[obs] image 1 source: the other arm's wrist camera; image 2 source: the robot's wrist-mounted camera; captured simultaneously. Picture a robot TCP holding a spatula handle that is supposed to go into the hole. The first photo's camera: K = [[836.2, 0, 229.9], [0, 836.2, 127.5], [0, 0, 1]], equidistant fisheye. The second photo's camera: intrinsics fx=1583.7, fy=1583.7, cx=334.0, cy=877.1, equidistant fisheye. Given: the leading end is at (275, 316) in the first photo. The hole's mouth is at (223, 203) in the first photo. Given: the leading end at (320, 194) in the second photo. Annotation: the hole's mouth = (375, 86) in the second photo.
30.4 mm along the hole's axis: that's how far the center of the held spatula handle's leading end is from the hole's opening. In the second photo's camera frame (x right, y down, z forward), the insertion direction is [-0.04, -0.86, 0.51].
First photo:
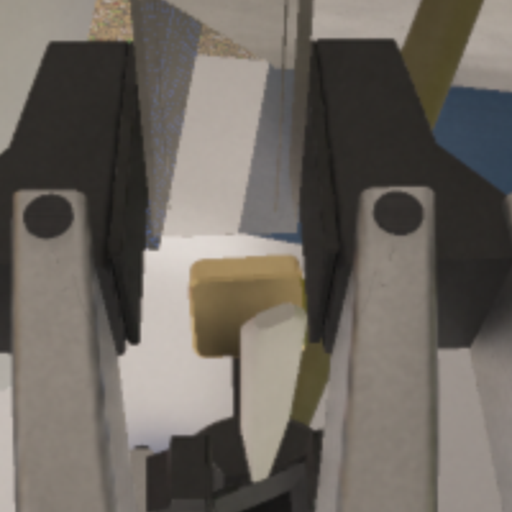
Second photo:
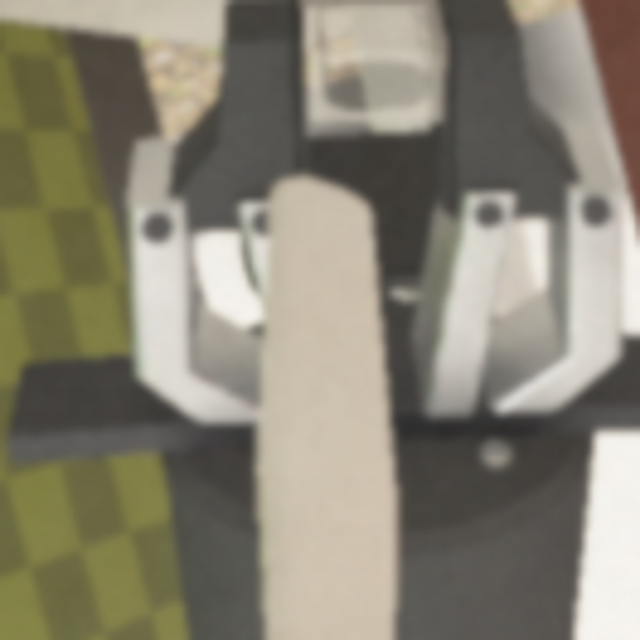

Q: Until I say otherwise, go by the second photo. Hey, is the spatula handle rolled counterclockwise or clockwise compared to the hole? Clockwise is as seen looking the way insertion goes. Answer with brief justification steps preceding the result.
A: Across its leading end, its midline runs from (291, 185) to (348, 204)
Matched to the hole, that would run from (289, 195) to (350, 194)
So it's rolled about 21° clockwise
Answer: Clockwise
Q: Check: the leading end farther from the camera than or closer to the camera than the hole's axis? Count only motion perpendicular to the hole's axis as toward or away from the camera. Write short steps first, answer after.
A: Leading end at (320, 194), hole at (375, 86)
Gap along the axis ≈ 30.4 mm
Pushed straight in, it lands at (313, 64)
Its miss has a component of 26.6 px closer to the camera
Scale that way ≈ 6.53 px/mm
Offset = 26.6 / 6.53 = 4.1 mm
Answer: Closer
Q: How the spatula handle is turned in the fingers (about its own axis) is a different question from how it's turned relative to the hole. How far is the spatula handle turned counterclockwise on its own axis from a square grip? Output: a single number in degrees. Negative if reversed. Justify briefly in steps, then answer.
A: Across its leading end, its midline runs from (291, 185) to (348, 204)
Square in the fingers, that would run from (289, 195) to (350, 194)
So it's rolled about 22° clockwise
Answer: -22
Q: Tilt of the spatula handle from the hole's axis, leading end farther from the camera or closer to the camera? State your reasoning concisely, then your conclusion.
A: If it were straight, the spatula handle would be seen about 34° from end-on
It's seen about 22° from end-on
Its rear end leans 34 - 22 = 12° closer to the camera, so its leading end points farther from the camera
Answer: Farther
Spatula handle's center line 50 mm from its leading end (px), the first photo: (266, 407)
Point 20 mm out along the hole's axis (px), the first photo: (224, 297)
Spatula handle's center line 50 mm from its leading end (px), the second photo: (325, 414)
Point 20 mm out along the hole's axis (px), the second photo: (385, 169)
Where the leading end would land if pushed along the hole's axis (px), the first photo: (283, 182)
